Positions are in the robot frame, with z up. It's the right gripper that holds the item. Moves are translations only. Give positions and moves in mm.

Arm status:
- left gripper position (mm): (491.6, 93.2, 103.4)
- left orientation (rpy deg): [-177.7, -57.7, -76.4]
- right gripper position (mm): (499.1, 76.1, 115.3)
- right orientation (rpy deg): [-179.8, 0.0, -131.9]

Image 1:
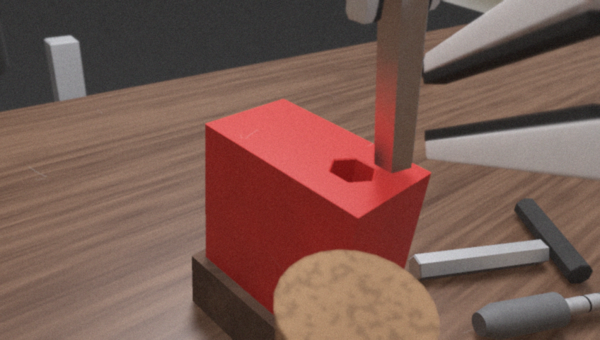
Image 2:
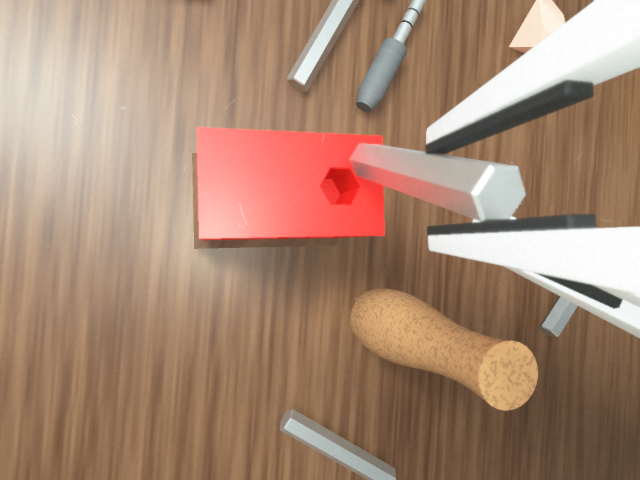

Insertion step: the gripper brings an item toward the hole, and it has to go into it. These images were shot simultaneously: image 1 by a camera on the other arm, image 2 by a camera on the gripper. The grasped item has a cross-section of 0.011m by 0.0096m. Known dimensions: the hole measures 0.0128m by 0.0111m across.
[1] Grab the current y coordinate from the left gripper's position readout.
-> 93.2 mm
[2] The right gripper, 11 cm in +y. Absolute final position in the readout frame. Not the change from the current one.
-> (499.1, 186.1, 115.3)
